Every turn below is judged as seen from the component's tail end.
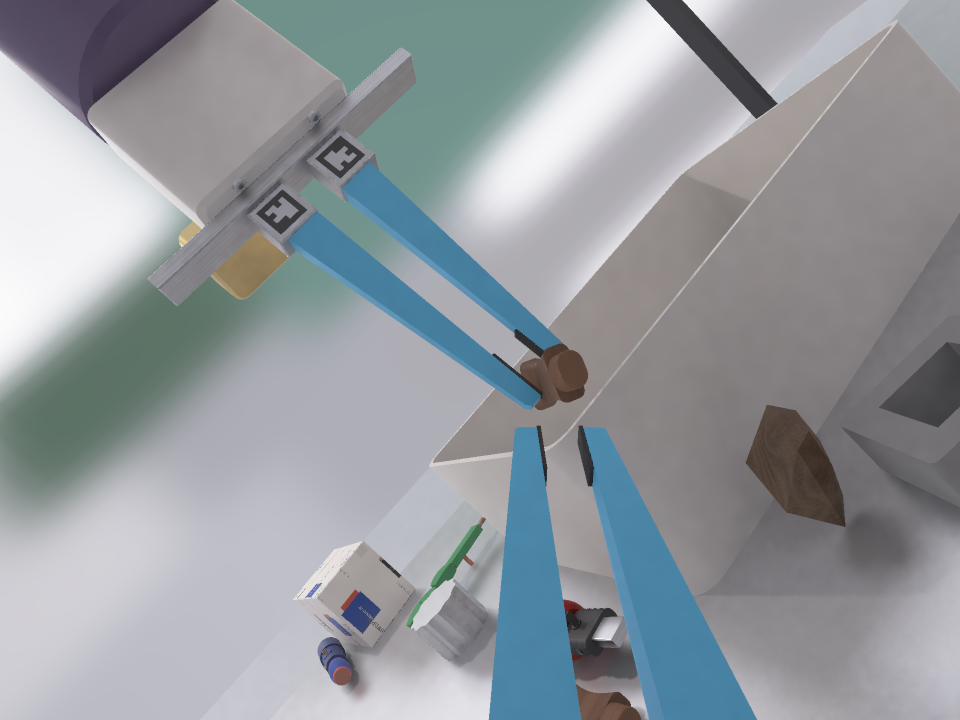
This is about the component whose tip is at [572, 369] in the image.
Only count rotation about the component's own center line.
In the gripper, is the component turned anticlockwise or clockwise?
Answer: Anticlockwise

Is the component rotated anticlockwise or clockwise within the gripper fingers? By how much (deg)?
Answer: Anticlockwise, 26°
